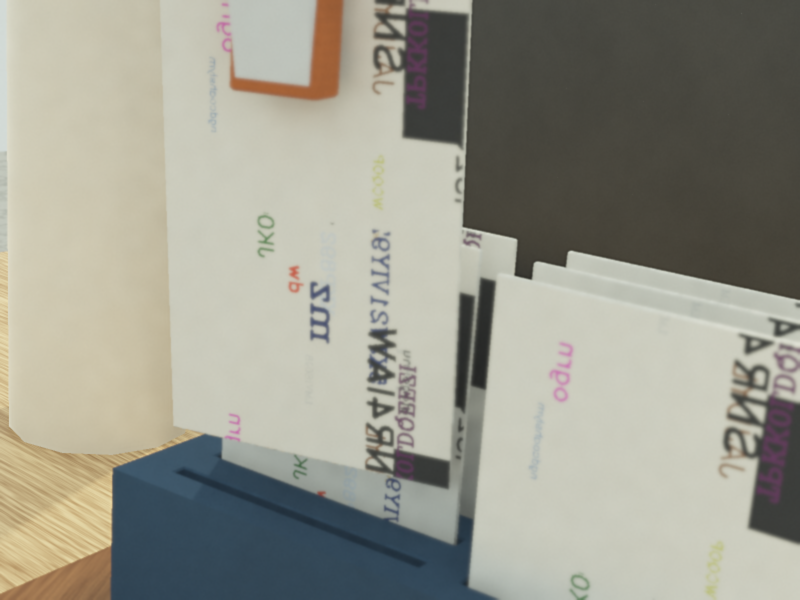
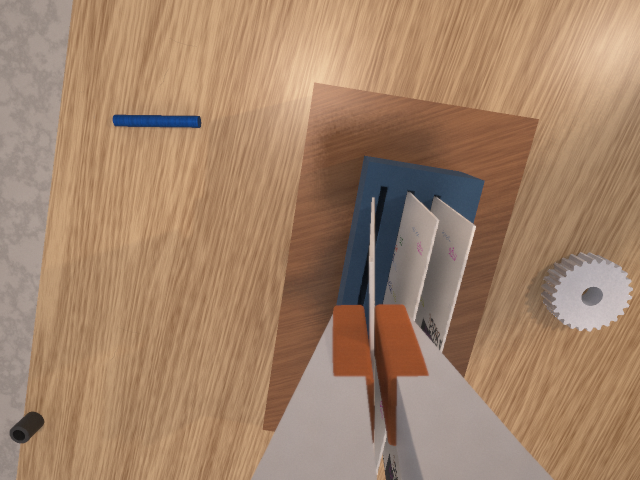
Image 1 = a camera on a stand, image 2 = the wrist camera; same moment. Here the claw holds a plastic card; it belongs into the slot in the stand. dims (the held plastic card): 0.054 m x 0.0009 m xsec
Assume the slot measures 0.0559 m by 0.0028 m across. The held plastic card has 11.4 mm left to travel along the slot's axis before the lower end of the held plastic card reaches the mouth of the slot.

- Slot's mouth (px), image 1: (293, 513)
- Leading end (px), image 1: (306, 456)
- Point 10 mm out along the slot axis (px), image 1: (296, 460)
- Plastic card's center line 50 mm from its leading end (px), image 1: (307, 176)
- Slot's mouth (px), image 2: (371, 250)
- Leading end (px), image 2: (373, 262)
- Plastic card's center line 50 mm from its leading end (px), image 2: (372, 313)
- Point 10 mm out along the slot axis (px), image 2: (373, 257)
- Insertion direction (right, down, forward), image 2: [0.06, -0.26, 0.96]
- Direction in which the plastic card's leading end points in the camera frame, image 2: [0.14, -0.25, 0.96]
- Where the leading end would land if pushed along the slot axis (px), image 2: (371, 254)
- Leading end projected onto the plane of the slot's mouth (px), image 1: (303, 516)

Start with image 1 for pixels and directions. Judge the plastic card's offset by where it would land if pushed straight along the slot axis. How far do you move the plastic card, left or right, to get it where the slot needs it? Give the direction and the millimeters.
1.7 mm left

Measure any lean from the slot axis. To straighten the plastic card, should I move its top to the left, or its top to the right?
Top to the right

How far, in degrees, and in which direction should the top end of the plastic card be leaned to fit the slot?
3° to the right

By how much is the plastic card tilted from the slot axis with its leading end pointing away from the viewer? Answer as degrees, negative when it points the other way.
+4

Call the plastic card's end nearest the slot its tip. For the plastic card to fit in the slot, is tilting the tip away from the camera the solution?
No

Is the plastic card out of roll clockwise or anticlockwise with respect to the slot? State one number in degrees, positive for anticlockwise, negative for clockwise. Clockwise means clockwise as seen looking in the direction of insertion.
+11

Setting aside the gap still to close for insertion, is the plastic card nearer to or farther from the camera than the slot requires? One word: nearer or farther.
nearer

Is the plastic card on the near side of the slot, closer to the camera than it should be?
Yes
